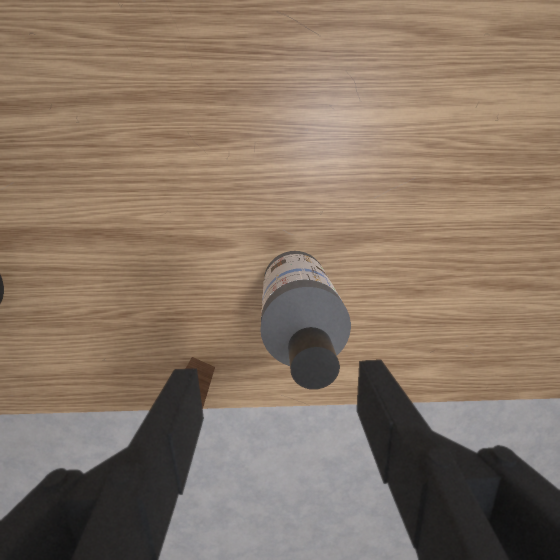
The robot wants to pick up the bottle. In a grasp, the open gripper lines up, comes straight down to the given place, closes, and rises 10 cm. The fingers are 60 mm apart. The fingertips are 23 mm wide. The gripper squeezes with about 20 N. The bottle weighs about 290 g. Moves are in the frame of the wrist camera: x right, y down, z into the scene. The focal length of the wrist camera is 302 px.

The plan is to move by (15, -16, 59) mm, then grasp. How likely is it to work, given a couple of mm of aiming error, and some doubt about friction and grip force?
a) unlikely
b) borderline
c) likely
a

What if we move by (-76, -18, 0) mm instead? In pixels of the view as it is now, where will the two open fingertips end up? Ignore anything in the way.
(1, 347) and (160, 340)
